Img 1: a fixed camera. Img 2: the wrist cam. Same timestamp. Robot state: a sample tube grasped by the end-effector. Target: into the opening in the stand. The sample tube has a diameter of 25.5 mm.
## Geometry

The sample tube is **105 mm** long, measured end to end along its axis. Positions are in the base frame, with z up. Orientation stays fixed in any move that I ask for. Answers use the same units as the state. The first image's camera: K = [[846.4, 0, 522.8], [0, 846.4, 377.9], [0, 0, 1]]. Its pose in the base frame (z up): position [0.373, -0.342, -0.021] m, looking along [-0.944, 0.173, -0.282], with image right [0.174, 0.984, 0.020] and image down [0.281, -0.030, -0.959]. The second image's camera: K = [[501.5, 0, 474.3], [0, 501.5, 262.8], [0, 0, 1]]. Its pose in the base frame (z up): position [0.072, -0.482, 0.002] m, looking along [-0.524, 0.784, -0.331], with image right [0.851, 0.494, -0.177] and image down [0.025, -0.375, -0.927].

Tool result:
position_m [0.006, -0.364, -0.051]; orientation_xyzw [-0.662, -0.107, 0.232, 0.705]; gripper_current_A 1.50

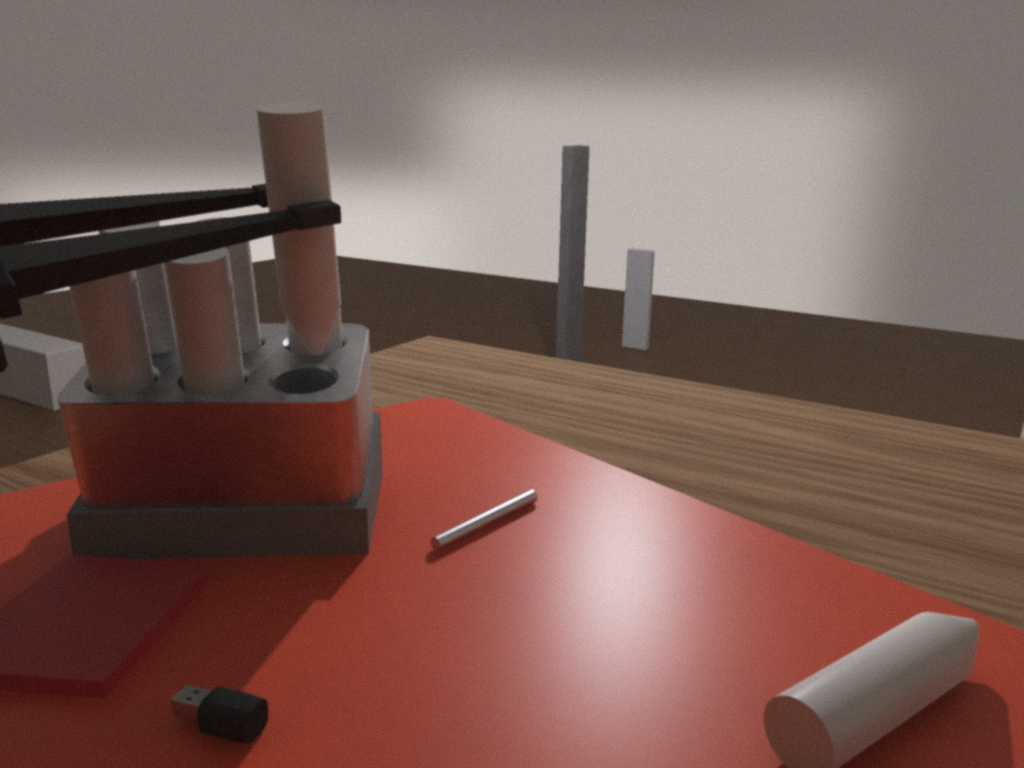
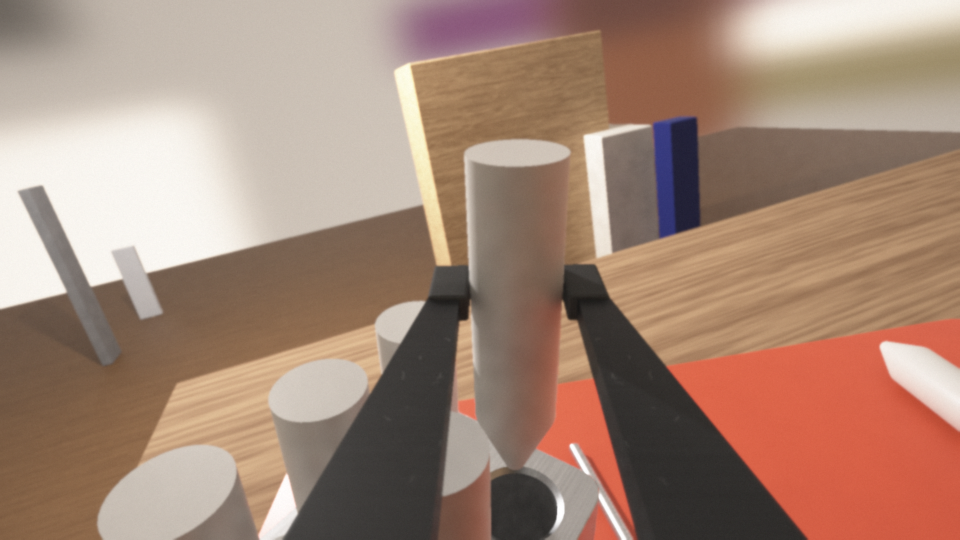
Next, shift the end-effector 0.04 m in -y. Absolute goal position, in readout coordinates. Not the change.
[0.006, -0.404, -0.051]
